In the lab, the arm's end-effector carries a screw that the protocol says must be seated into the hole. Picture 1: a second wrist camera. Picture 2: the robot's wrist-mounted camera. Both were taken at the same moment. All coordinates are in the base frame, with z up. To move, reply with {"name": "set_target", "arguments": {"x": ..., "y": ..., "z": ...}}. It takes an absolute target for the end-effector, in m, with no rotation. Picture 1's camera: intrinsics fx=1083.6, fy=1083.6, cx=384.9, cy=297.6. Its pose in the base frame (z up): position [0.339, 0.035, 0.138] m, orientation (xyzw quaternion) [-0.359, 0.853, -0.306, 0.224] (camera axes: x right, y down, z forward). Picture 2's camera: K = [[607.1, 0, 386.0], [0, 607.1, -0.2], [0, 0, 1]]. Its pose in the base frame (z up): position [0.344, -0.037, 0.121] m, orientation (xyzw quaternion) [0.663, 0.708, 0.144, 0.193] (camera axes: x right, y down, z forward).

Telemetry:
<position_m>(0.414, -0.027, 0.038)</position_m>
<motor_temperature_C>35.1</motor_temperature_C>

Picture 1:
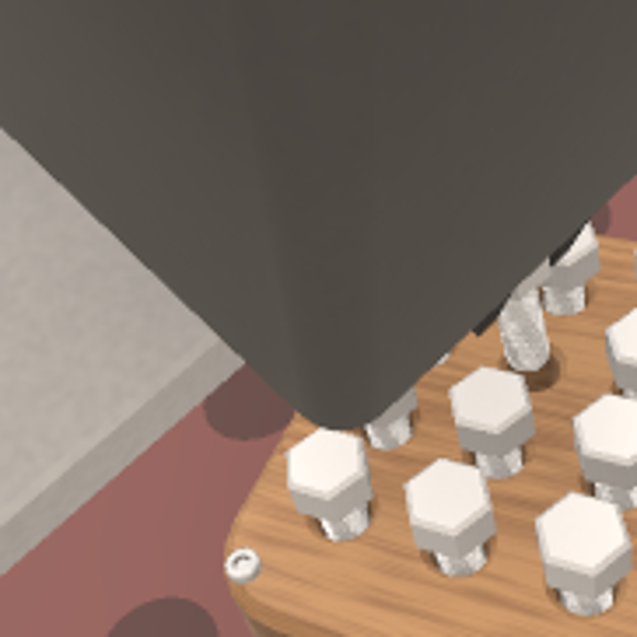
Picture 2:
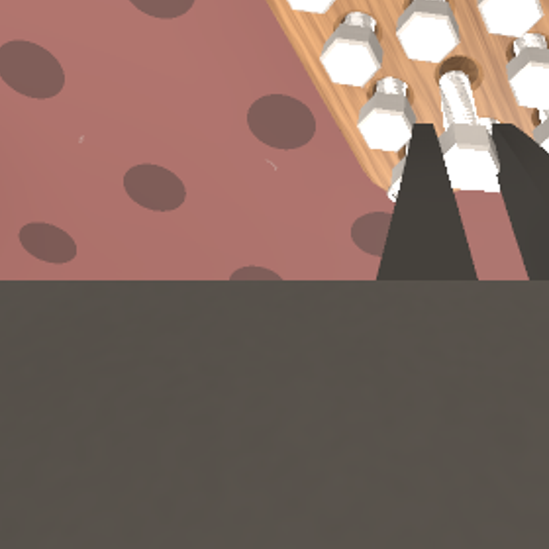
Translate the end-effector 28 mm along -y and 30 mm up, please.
{"name": "set_target", "arguments": {"x": 0.414, "y": -0.055, "z": 0.068}}

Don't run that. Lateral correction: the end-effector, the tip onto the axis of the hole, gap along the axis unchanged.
{"name": "set_target", "arguments": {"x": 0.412, "y": -0.026, "z": 0.038}}
